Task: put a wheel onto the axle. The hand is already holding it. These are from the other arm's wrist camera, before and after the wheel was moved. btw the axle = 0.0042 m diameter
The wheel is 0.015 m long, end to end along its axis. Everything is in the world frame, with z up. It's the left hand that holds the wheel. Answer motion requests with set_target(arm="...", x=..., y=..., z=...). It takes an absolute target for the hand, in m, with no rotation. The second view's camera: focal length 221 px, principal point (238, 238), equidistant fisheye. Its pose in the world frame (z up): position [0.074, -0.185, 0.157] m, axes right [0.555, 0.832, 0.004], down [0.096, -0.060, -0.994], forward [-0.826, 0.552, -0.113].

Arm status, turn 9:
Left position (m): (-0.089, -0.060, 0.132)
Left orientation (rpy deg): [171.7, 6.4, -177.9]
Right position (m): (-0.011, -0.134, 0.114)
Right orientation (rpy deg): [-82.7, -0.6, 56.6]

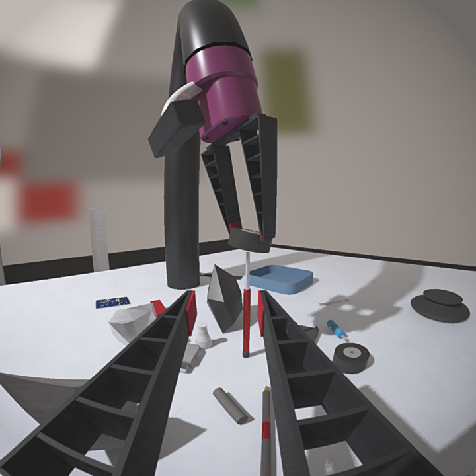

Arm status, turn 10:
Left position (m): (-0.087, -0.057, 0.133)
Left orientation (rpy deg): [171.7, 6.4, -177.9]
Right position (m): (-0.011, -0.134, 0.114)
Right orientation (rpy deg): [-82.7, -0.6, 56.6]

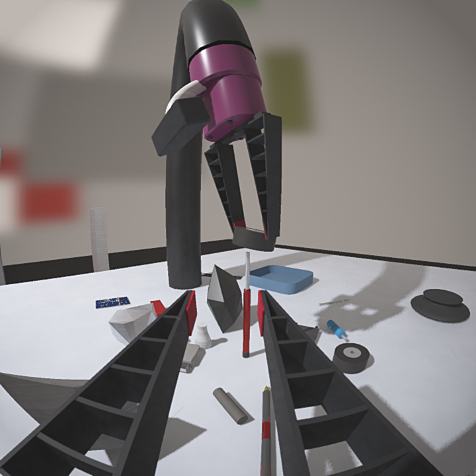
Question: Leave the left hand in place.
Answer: set_target(arm="left", x=-0.087, y=-0.057, z=0.133)
